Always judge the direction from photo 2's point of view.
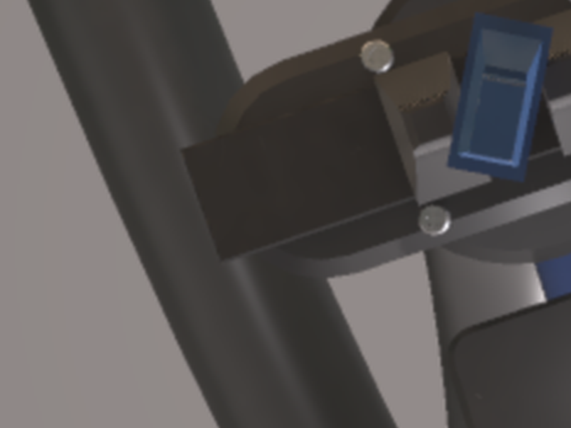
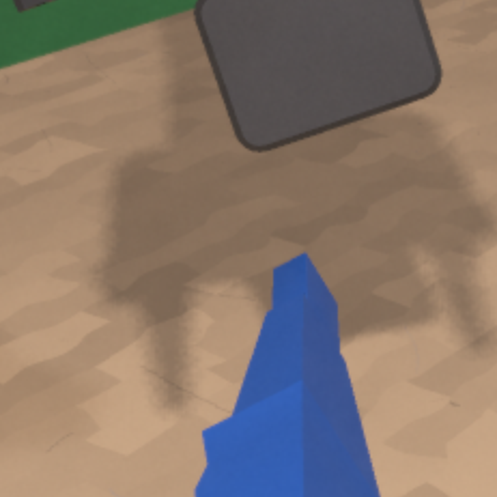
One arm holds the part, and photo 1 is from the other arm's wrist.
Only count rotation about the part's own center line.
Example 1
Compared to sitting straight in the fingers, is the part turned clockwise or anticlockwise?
anticlockwise
